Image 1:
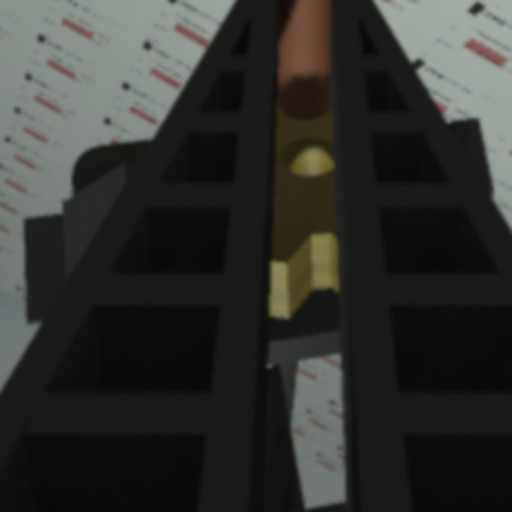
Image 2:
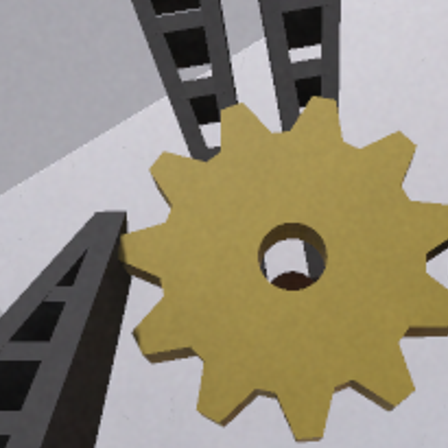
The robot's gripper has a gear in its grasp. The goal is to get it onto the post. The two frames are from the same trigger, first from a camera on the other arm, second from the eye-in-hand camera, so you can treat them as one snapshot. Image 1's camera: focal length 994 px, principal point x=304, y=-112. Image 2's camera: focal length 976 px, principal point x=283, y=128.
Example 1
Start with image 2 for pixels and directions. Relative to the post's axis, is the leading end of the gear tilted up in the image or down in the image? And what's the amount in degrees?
down, 10.6 degrees
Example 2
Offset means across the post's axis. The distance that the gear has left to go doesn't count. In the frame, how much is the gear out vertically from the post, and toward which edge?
3.8 mm, toward the top edge
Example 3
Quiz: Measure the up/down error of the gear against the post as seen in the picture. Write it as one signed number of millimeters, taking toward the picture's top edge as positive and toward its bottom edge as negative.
+3.8 mm
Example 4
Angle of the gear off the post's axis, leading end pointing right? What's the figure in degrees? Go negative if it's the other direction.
0.2
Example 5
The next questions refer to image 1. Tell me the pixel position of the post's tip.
x=304, y=107
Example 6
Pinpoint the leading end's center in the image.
x=309, y=156
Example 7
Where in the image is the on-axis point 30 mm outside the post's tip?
x=304, y=243
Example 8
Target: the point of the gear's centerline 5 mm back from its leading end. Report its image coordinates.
x=310, y=184
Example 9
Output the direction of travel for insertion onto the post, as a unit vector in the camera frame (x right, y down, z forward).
[0.00, -0.86, -0.51]
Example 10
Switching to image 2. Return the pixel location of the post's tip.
x=292, y=298
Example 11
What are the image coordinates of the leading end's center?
x=292, y=270
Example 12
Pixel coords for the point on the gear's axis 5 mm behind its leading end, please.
x=292, y=262
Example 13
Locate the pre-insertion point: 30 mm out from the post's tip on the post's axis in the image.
x=292, y=297
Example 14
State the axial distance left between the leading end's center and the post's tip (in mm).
6.3 mm
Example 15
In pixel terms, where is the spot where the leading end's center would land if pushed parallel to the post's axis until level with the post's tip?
x=292, y=272
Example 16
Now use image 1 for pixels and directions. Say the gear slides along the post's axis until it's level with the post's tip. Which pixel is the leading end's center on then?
x=309, y=125
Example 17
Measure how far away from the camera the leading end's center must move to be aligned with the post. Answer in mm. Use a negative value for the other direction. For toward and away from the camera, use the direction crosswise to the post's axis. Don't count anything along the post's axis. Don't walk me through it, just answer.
3.8
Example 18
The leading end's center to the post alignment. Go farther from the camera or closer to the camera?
farther
